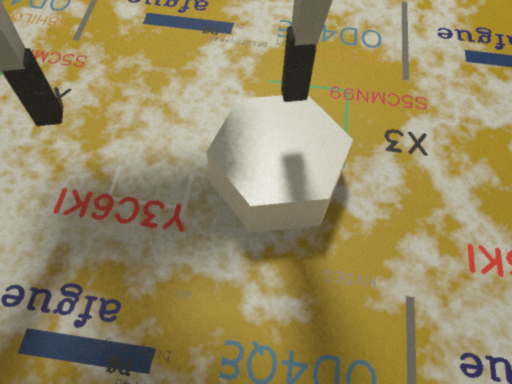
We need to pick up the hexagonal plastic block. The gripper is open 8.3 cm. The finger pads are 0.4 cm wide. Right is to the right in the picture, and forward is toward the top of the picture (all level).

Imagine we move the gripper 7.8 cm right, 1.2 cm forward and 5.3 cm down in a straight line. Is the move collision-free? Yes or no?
No
